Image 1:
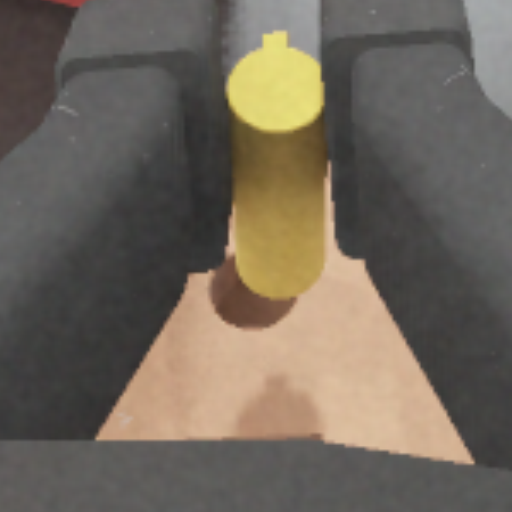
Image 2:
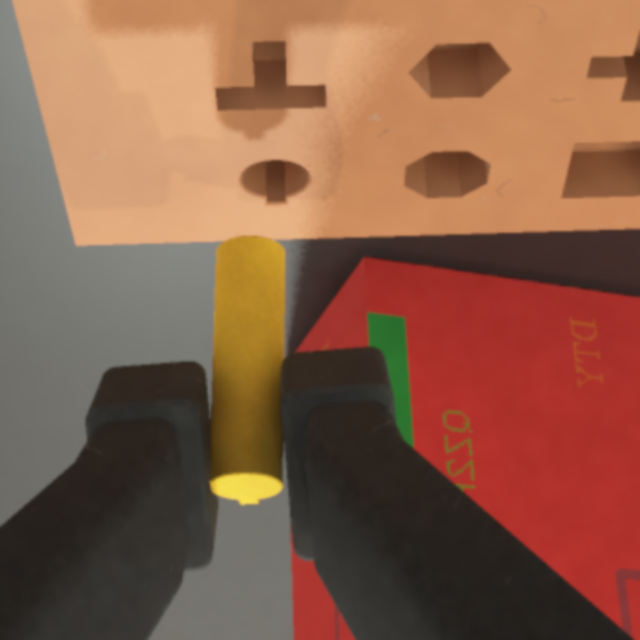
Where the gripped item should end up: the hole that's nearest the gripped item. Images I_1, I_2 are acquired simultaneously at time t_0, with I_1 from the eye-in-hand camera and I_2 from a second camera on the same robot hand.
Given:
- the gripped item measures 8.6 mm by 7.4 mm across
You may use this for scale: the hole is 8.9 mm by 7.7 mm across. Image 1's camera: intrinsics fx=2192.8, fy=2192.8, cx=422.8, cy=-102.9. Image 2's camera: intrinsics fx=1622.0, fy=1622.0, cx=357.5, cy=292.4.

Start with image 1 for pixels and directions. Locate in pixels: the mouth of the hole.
(253, 287)

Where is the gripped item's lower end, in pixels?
(280, 259)

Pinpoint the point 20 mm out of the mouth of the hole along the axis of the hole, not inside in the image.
(240, 180)

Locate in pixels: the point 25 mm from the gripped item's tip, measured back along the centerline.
(278, 101)

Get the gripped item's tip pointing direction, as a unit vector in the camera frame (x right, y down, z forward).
[-0.04, 0.60, 0.80]

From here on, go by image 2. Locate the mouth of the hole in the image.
(275, 180)

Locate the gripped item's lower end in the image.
(250, 251)

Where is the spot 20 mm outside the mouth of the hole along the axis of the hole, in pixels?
(279, 339)

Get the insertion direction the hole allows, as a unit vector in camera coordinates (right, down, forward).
[-0.05, -0.87, 0.48]

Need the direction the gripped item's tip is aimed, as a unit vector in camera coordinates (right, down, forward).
[-0.01, -0.89, 0.46]

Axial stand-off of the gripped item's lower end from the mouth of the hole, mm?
10.7 mm

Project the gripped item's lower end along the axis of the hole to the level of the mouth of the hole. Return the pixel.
(249, 168)

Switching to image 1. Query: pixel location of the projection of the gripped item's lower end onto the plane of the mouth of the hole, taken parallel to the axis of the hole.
(285, 313)

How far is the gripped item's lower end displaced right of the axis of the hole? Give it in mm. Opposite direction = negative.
2.5

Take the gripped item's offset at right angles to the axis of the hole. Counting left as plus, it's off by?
-2.5 mm

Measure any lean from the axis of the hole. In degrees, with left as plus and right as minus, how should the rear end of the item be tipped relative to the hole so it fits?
+2°

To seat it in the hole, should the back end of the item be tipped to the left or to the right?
left

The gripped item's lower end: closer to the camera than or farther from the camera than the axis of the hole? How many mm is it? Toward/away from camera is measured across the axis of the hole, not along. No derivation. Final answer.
closer, 2.8 mm

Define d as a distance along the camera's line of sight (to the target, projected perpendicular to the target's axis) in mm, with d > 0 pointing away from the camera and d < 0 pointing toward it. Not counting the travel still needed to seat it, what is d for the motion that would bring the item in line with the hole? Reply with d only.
2.8

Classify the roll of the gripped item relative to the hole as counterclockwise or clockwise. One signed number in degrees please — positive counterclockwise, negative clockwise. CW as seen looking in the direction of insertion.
2

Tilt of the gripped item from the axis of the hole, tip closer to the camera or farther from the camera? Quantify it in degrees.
closer, 1°

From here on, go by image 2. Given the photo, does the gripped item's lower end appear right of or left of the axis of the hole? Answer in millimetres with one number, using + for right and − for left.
-2.8

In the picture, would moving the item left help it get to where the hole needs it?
No
